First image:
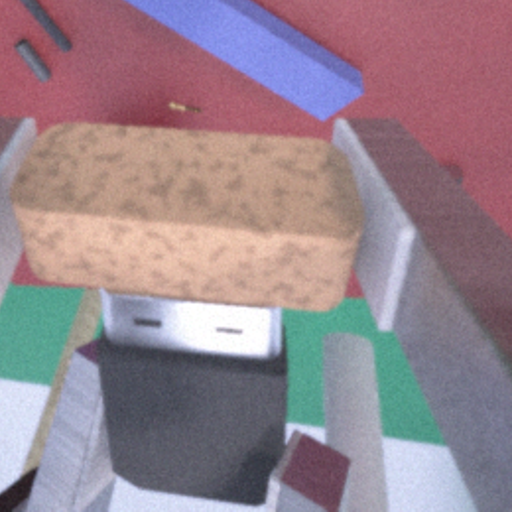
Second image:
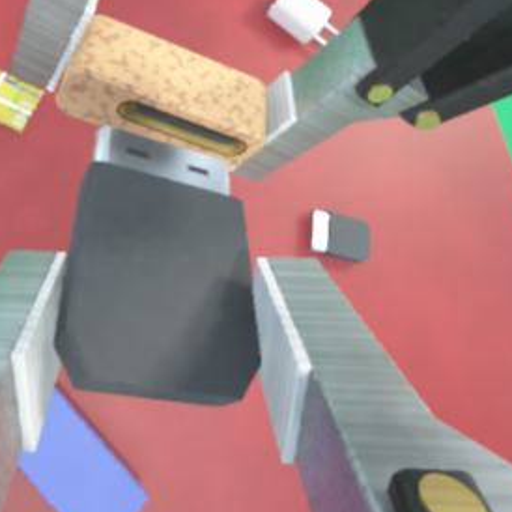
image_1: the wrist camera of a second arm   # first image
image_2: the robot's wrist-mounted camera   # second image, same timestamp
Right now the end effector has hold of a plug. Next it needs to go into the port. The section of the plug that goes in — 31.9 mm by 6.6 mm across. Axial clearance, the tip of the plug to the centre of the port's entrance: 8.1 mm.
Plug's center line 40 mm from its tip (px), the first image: (196, 441)
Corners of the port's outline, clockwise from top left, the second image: (126, 98), (250, 144), (234, 157), (116, 115)
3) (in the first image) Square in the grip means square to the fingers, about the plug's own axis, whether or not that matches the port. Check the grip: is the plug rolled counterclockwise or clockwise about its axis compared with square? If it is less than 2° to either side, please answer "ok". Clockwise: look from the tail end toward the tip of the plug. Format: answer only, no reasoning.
Clockwise
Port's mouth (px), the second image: (183, 130)
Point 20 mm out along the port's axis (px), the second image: (173, 205)
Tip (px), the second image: (162, 152)
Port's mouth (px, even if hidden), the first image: (215, 256)
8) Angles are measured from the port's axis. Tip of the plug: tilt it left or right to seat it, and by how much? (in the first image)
Right by 2°
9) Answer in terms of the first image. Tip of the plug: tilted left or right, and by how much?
Left by 2°
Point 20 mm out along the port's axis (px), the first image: (213, 324)
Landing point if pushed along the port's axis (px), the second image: (167, 123)
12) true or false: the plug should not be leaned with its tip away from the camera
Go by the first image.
true
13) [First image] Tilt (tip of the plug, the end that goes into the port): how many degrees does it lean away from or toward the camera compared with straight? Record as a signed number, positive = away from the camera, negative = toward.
11°
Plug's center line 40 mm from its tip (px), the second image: (160, 330)
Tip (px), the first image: (189, 285)
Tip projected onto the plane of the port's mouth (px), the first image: (188, 256)
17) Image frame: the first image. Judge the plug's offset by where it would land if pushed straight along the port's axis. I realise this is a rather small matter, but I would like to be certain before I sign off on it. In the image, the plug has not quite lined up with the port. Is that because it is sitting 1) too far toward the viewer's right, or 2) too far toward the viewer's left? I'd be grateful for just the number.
2
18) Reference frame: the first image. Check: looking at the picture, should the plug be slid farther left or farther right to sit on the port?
Farther right
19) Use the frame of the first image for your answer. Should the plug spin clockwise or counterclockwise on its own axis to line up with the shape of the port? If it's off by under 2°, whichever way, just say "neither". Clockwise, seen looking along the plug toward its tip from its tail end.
neither
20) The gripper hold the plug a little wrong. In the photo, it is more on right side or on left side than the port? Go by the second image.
Left side
